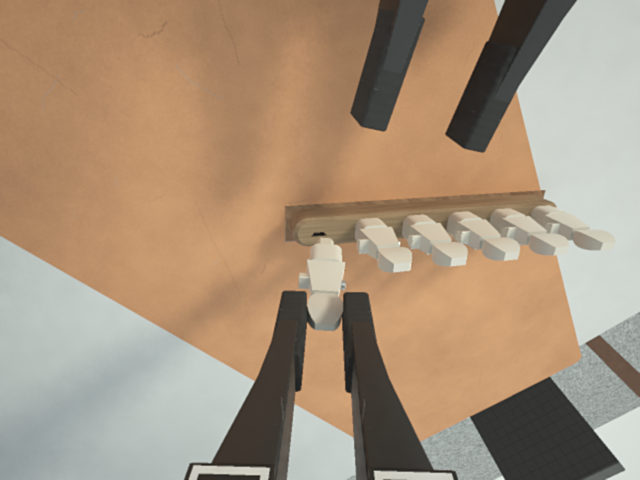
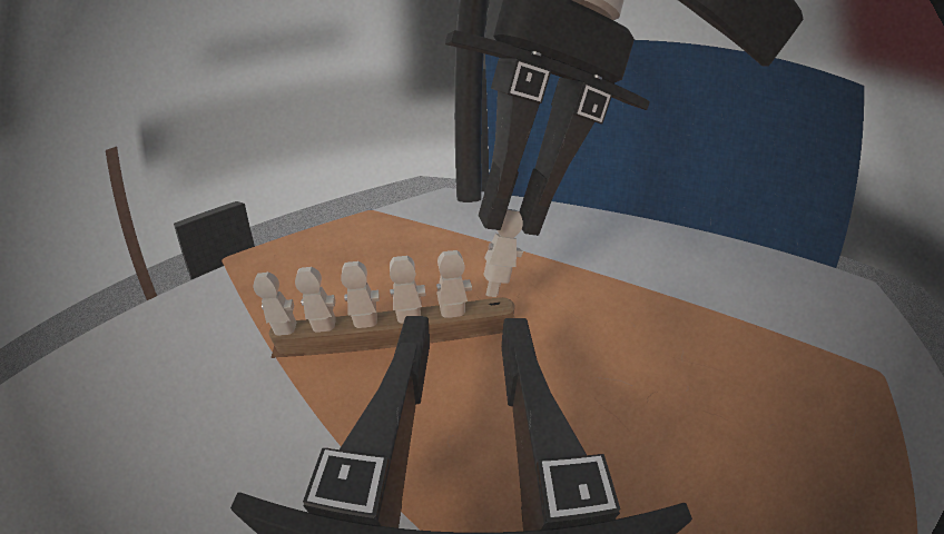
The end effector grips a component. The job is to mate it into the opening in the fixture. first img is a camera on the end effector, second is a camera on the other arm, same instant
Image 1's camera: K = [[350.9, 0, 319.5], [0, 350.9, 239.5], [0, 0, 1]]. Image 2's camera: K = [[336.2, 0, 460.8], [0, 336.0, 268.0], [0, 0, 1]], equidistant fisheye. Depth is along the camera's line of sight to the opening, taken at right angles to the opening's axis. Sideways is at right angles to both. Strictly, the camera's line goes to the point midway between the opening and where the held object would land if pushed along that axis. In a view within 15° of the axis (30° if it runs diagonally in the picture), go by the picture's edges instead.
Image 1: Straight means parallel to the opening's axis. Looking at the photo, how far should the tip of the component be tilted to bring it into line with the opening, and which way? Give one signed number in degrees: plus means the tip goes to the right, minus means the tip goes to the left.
-18.1°
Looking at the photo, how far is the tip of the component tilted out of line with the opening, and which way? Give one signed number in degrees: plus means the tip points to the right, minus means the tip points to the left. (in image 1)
18.1°
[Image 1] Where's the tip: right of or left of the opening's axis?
Right
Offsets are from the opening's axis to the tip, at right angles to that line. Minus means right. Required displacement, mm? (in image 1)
2 mm
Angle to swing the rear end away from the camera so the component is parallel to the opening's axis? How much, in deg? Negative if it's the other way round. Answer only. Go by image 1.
-6.7
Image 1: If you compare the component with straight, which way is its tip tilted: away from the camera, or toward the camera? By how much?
Toward the camera, 6.7 degrees
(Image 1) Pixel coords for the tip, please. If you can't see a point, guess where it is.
[325, 239]
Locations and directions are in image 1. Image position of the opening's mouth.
[318, 234]
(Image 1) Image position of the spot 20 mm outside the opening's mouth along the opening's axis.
[328, 250]
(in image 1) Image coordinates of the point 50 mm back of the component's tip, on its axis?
[324, 318]
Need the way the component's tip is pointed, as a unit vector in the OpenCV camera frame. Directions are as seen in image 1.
[0.02, -0.61, 0.79]
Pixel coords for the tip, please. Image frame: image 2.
[492, 296]
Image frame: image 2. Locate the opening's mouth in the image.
[494, 303]
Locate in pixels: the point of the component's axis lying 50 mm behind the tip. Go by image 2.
[510, 217]
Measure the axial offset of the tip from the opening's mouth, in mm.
7 mm
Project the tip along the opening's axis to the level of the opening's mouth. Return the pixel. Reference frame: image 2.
[491, 304]
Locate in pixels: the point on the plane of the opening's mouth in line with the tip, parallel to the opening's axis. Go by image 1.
[322, 234]
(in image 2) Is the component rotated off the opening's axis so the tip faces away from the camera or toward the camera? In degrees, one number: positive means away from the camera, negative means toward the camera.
-17.5
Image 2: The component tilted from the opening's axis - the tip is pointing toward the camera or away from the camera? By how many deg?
Toward, 17.5°
